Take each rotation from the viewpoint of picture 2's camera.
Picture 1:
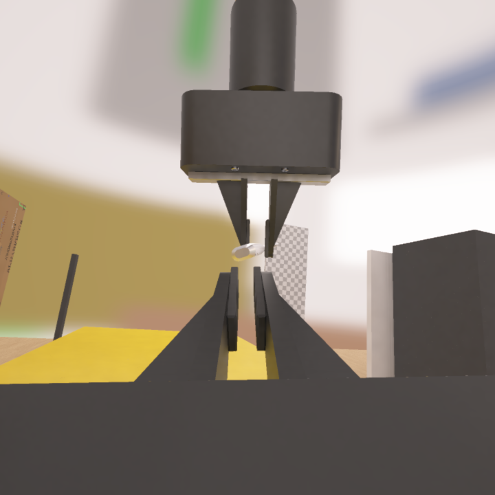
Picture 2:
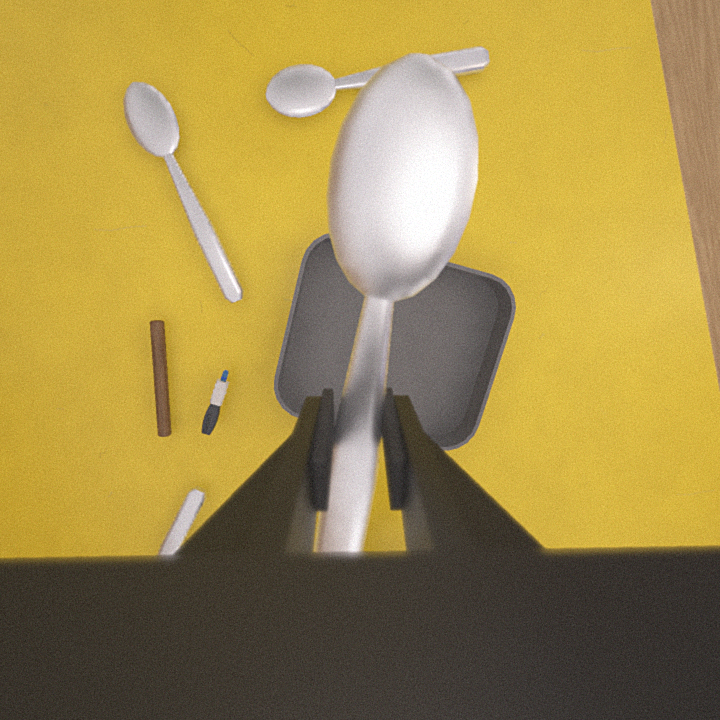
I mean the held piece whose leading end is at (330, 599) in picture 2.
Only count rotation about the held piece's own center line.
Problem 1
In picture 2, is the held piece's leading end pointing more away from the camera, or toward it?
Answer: Away
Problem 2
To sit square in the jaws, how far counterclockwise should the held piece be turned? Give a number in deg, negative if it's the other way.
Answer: +19
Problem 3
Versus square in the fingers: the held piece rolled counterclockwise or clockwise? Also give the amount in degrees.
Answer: Clockwise, 19°
